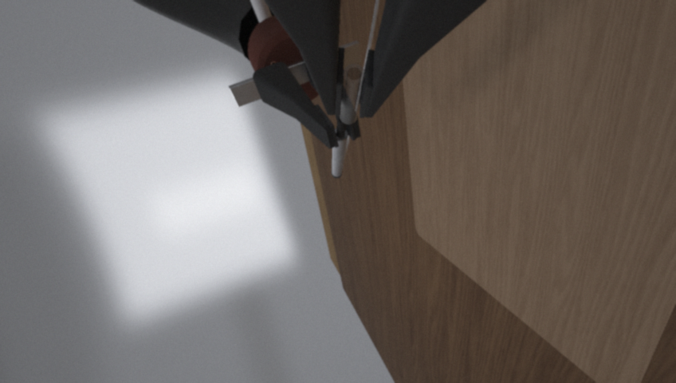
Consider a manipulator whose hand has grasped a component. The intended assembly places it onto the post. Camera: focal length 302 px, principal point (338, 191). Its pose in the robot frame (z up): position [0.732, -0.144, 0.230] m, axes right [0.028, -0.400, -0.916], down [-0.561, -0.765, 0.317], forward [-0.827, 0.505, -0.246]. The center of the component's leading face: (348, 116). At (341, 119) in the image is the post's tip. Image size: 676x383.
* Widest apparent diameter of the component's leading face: 17 px
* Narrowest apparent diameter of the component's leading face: 16 px
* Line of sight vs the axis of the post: 24 deg
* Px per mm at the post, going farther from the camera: 1.7
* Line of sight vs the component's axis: 27 deg
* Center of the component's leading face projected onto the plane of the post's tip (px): (347, 119)
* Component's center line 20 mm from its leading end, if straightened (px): (350, 99)
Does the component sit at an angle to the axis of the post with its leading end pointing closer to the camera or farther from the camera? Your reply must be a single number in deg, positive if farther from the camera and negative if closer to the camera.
-2
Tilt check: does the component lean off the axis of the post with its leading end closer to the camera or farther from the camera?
Closer
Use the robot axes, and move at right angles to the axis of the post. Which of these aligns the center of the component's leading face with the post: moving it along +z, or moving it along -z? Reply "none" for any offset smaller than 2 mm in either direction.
+z
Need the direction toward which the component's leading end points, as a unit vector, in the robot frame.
[-0.93, 0.34, -0.14]
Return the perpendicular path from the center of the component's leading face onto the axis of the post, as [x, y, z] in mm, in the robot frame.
[0.1, 1.6, 3.0]
